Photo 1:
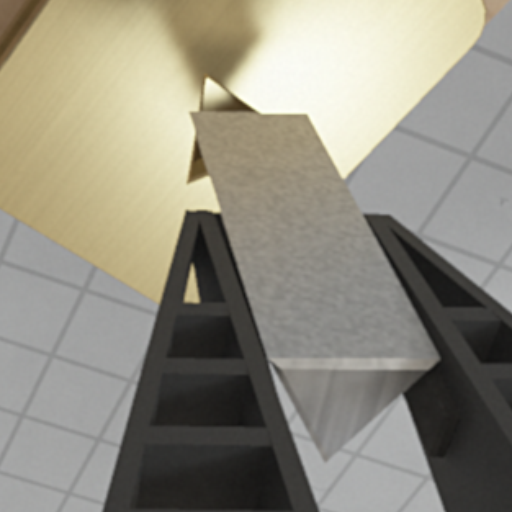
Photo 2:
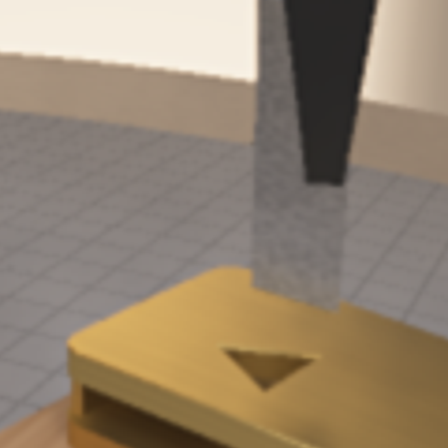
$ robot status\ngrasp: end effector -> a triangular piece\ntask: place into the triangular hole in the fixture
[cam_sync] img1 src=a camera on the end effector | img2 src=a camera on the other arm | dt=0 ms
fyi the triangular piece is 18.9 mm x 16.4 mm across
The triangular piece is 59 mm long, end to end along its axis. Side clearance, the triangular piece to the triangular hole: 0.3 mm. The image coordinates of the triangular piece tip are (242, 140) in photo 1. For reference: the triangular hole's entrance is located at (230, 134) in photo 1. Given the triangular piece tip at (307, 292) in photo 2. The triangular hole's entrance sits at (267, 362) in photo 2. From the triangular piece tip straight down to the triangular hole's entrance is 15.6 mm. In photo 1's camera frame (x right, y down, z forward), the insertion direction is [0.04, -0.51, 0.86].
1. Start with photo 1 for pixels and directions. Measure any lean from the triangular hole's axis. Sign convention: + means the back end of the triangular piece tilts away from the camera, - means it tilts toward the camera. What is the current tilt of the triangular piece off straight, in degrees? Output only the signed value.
+4
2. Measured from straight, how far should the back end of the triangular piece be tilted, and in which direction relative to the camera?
4°, toward the camera
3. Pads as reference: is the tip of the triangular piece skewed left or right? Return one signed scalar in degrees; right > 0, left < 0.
-1
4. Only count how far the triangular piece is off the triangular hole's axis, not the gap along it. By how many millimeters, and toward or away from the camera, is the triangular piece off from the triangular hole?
6.2 mm toward the camera.
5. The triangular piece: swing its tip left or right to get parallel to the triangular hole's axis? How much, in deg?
3° right
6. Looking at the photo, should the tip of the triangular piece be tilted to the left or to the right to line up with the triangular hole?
To the right.
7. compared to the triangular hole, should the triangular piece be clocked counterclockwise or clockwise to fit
clockwise
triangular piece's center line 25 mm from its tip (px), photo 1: (277, 228)
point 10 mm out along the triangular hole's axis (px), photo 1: (237, 159)
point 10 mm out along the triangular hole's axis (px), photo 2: (272, 317)
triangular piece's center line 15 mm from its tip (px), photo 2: (311, 221)
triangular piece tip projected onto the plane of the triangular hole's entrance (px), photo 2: (298, 364)
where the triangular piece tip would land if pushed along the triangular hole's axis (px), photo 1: (230, 101)
